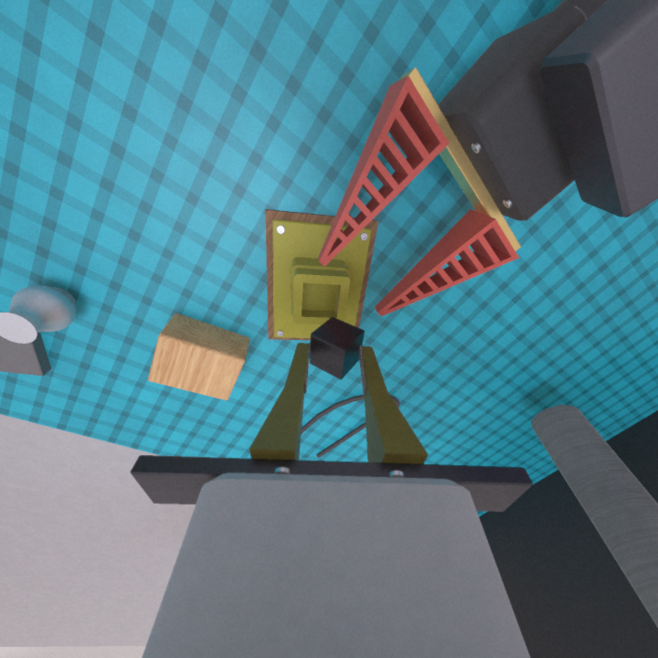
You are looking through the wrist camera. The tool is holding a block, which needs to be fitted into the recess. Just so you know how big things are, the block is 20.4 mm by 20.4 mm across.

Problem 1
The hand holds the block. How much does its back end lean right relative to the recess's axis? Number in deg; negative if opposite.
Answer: -40
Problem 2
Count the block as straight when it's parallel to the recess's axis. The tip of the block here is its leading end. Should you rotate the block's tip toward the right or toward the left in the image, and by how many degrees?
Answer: Toward the left, 40°
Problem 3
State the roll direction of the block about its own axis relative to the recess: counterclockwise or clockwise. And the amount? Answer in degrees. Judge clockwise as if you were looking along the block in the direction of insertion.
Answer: Counterclockwise, 1 deg
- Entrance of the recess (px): (320,301)
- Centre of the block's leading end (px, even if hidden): (346,337)
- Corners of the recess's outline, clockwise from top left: (303,282), (341,285), (336,318), (301,316)
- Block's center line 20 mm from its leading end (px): (326,356)
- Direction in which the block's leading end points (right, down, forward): [0.54, -0.49, 0.68]
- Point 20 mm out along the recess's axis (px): (323,314)
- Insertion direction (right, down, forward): [-0.13, -0.55, 0.83]
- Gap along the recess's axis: 50.1 mm
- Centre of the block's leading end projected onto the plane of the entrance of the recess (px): (335,299)
